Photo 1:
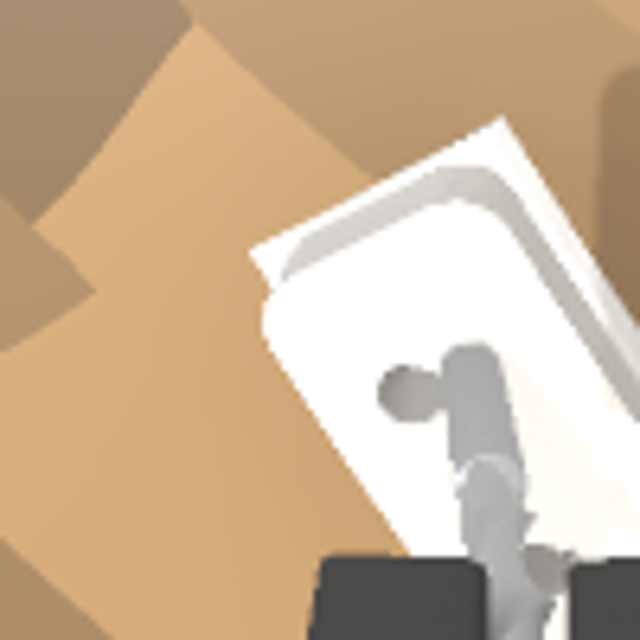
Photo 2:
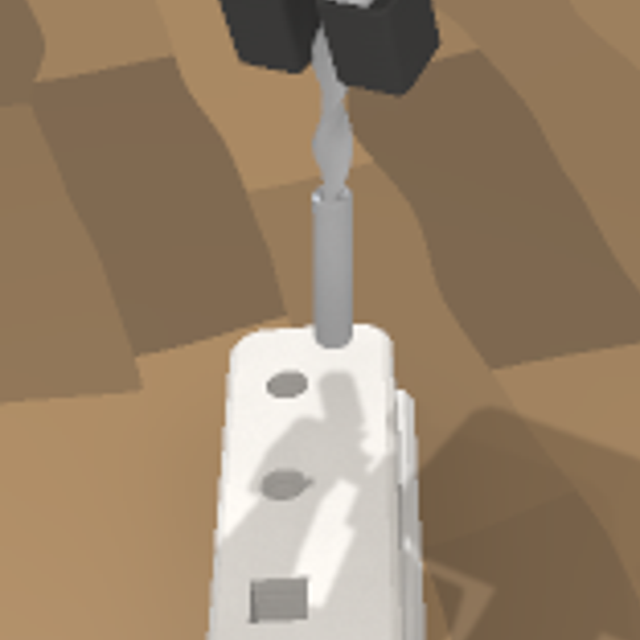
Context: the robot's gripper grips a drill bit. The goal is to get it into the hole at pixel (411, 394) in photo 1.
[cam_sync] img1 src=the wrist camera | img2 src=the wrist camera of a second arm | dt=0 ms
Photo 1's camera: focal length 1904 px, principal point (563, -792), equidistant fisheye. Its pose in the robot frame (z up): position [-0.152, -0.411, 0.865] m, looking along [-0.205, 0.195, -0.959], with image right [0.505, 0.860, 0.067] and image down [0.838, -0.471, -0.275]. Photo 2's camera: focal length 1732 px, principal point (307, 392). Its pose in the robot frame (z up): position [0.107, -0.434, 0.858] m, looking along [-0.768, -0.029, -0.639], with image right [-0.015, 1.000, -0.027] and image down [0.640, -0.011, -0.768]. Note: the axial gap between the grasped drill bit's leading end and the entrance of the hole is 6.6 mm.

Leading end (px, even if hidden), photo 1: (469, 367)
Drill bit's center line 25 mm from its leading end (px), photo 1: (489, 476)
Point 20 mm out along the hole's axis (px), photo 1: (393, 478)
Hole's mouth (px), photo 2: (287, 384)
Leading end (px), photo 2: (333, 339)
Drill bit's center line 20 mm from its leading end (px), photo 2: (332, 234)
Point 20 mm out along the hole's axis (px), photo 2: (272, 279)
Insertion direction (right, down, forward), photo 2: [0.10, 0.77, 0.64]
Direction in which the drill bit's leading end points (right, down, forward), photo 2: [0.01, 0.73, 0.68]
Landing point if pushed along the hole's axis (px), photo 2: (337, 373)
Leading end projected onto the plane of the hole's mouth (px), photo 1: (472, 342)
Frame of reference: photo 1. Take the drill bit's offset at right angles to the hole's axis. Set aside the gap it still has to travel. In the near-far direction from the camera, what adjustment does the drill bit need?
Move it farther from the camera.
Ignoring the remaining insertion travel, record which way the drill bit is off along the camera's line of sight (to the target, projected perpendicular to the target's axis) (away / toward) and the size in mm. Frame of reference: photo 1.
Toward, 6.4 mm
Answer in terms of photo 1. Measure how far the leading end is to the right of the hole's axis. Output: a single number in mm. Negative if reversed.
+4.7
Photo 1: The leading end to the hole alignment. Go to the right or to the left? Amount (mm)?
4.7 mm left
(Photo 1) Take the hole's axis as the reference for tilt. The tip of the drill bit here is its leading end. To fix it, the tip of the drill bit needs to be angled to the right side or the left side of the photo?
It needs to be angled to the right side.
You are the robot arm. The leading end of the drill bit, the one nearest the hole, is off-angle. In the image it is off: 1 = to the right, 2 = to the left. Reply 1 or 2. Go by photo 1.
2
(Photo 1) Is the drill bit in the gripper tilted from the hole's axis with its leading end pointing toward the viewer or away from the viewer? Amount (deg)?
1 degree away
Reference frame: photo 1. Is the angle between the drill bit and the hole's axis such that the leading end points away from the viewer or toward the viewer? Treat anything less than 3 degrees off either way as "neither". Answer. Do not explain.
neither
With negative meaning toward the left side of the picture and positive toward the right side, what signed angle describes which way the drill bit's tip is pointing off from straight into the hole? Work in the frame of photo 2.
-5°
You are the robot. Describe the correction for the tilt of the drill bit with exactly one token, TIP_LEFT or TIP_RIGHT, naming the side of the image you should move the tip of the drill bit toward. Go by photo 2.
TIP_RIGHT
